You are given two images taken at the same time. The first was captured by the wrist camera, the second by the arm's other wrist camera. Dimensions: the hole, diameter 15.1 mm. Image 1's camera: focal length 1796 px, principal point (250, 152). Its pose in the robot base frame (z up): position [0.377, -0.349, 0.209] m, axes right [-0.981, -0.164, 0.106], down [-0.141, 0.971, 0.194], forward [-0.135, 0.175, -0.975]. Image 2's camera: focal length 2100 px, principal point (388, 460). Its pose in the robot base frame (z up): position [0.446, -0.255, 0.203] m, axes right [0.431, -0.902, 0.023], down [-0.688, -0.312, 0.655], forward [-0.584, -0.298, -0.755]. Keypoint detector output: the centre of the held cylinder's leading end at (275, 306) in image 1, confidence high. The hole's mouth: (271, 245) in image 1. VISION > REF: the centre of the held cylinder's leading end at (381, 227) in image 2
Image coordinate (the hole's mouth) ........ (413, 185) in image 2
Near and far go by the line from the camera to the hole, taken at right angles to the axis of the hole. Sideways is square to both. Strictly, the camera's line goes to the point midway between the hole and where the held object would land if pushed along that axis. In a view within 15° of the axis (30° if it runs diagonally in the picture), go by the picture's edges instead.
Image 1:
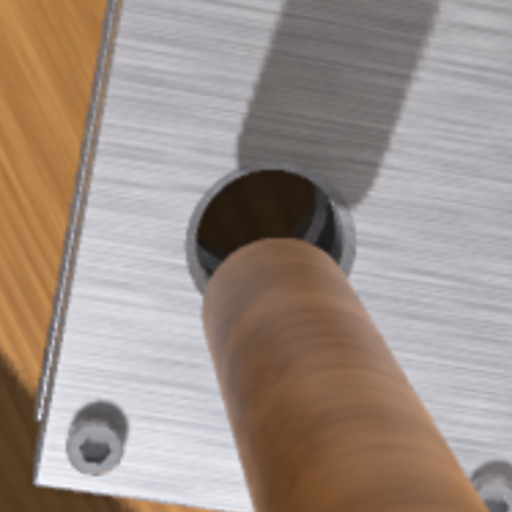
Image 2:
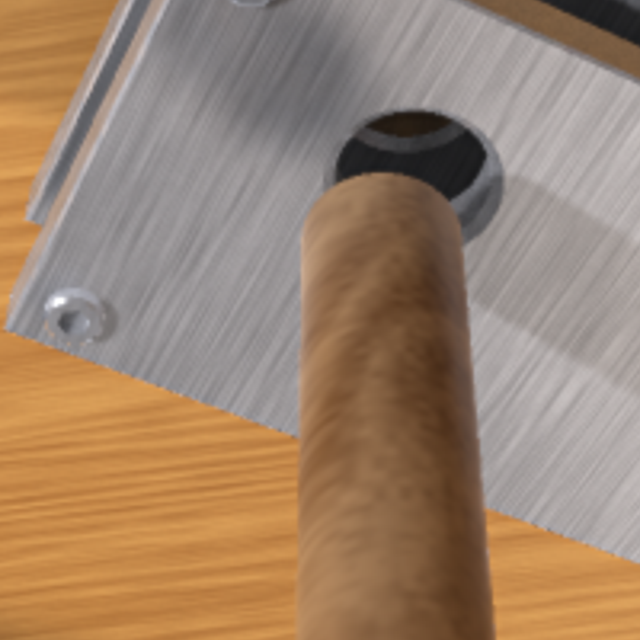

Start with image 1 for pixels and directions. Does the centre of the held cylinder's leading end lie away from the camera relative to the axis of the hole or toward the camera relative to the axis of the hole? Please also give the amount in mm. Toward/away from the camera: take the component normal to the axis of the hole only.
away, 3.0 mm

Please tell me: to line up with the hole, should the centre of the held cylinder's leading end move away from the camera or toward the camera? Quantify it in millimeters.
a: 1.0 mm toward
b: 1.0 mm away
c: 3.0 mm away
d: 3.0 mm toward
d

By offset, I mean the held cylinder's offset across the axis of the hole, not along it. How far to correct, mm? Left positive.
-2.1 mm

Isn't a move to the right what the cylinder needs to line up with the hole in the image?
Yes
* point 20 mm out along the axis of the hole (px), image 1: (297, 299)
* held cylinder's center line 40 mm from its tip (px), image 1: (340, 456)
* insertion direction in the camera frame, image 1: [-0.11, -0.19, 0.98]
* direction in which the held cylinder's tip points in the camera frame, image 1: [-0.11, -0.19, 0.98]
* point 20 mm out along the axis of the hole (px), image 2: (420, 311)
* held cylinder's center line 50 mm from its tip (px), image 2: (395, 618)
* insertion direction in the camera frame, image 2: [-0.02, -0.65, 0.76]
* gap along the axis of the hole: 9.5 mm
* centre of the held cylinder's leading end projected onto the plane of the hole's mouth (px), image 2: (379, 170)
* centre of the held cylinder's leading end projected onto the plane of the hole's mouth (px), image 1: (263, 280)

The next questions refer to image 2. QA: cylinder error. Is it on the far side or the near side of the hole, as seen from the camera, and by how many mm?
Near side, 1.8 mm

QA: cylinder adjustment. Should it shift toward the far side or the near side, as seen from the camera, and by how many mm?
Far side, 1.8 mm
